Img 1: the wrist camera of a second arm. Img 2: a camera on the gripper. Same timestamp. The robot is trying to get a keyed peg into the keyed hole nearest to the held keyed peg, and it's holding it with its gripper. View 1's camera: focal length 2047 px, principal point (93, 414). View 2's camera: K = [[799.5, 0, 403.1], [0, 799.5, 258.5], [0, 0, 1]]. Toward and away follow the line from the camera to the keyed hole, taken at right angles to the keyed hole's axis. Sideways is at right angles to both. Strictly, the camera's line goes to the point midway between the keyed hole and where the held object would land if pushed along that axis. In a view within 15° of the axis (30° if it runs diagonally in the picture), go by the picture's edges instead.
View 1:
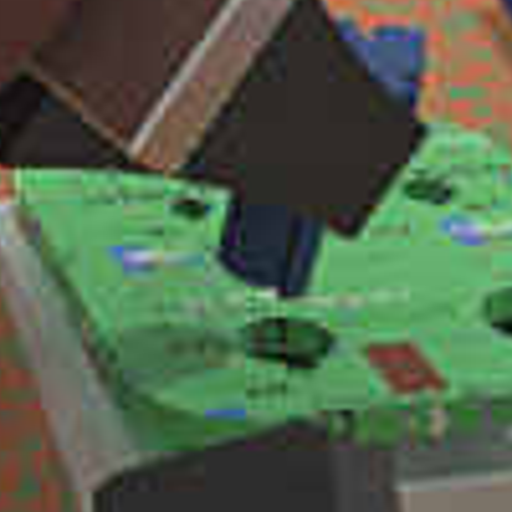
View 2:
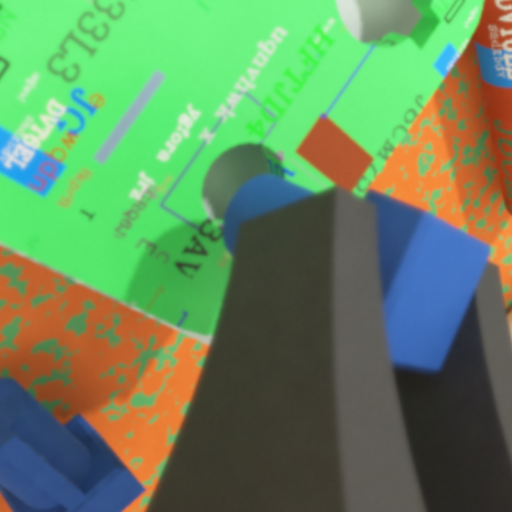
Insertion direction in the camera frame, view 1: [-0.02, 0.88, 0.48]
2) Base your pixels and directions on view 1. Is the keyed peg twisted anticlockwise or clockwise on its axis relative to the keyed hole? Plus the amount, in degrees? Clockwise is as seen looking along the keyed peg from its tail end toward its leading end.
10° anticlockwise
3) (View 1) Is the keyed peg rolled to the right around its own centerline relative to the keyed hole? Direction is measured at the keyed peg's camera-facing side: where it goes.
Yes
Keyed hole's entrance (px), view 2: (245, 188)
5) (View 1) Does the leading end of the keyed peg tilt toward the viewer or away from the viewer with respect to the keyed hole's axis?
Away
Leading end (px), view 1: (264, 261)
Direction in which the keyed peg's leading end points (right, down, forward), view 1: [-0.18, 0.78, 0.60]
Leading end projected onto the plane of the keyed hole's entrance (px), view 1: (259, 333)
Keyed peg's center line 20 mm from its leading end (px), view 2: (359, 266)
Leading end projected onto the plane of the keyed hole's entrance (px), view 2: (224, 194)
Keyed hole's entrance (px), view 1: (283, 339)
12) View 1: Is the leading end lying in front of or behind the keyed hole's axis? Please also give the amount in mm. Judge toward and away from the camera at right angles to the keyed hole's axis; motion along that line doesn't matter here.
1 mm behind
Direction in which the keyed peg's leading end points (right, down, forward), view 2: [-0.78, -0.35, 0.53]
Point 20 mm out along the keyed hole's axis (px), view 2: (312, 231)
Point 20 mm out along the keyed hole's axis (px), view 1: (292, 208)
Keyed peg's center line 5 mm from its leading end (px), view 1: (272, 232)
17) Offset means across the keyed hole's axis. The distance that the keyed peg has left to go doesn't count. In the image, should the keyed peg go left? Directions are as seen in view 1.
No
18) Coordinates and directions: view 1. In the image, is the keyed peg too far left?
Yes
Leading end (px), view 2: (258, 218)
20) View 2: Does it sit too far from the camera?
No.
